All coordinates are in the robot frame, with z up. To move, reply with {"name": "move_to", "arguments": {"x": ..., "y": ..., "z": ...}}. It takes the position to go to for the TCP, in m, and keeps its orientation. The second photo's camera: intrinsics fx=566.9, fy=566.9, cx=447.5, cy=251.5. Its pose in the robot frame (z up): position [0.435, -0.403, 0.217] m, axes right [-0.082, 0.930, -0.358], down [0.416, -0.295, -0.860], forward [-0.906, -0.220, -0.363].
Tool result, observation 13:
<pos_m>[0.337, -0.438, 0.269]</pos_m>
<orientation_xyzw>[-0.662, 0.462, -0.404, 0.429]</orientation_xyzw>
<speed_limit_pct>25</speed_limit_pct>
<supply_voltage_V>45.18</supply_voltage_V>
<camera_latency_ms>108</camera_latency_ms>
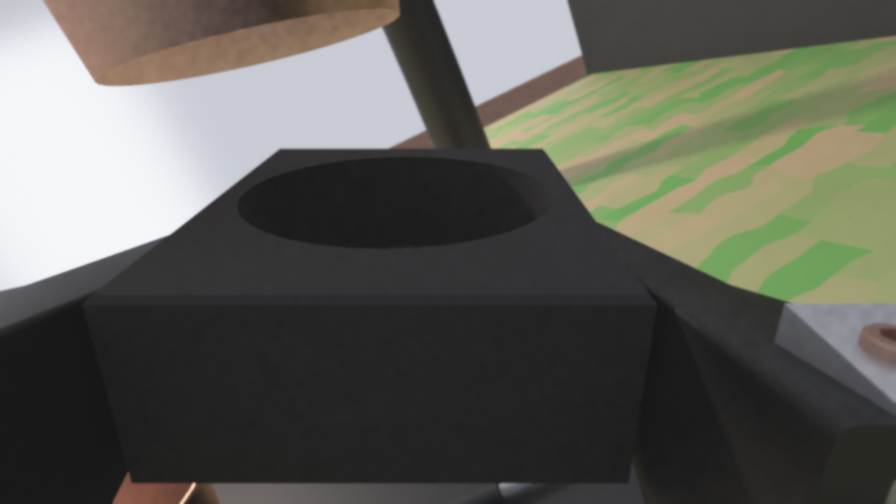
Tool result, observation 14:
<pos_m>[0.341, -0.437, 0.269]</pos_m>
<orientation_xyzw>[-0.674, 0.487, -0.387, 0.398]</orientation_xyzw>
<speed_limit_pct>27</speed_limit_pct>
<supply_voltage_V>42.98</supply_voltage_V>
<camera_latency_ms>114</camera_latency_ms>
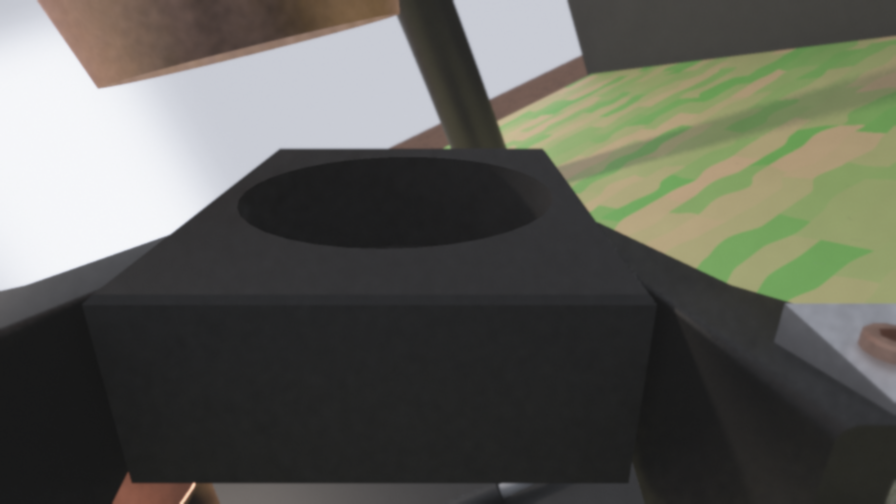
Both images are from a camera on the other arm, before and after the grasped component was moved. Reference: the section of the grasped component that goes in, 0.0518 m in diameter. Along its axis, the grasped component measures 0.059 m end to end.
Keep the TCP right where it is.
{"name": "move_to", "arguments": {"x": 0.341, "y": -0.437, "z": 0.269}}
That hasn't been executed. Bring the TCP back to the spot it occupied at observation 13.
{"name": "move_to", "arguments": {"x": 0.337, "y": -0.438, "z": 0.269}}
